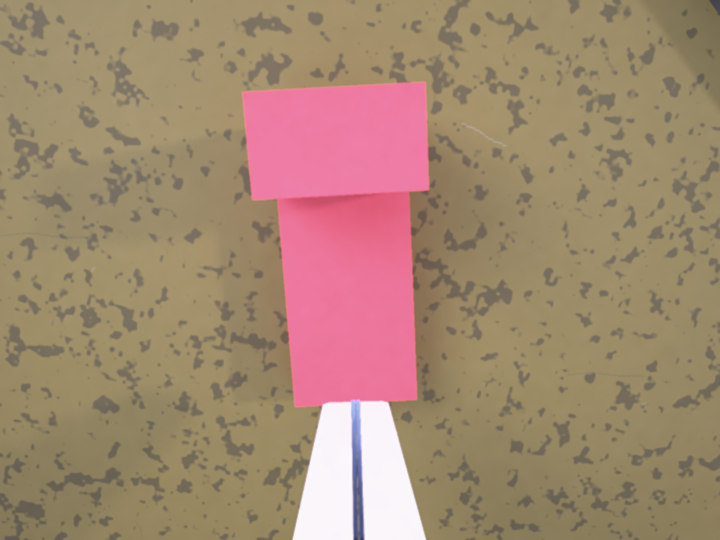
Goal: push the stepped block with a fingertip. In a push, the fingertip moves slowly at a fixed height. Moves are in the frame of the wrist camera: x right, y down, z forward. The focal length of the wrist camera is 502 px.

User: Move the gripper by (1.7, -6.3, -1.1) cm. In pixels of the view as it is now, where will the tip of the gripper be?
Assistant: (427, 158)

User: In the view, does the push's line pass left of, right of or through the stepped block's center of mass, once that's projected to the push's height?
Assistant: Right of it

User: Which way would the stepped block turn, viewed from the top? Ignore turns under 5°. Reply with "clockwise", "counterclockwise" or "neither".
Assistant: counterclockwise

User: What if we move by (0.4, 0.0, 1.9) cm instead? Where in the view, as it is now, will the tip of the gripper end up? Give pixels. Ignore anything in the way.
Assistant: (370, 393)

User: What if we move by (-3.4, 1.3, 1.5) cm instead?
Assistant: (238, 439)
